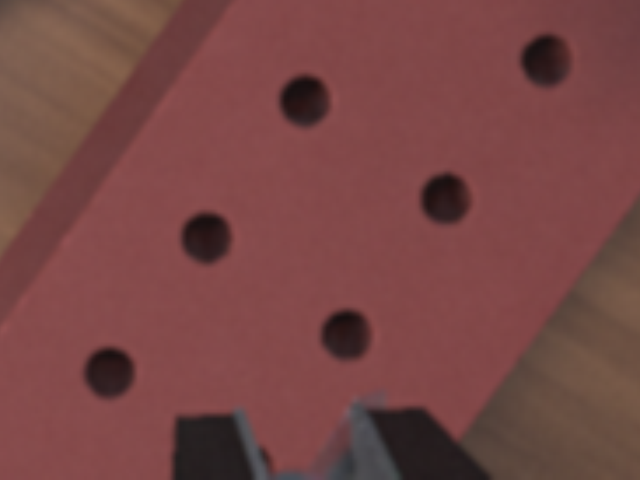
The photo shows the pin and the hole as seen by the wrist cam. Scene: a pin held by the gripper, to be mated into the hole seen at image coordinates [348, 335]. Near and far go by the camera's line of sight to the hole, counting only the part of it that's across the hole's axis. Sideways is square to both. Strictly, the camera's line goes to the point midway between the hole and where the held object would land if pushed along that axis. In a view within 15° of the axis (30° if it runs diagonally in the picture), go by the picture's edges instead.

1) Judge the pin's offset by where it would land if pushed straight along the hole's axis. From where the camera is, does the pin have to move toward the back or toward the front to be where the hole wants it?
back
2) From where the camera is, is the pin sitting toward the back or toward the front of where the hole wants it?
front
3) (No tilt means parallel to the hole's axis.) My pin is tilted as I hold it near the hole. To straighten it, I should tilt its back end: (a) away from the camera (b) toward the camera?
a
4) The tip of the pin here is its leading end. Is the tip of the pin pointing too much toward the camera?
No
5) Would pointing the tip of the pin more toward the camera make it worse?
No
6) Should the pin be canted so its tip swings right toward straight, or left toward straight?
Left
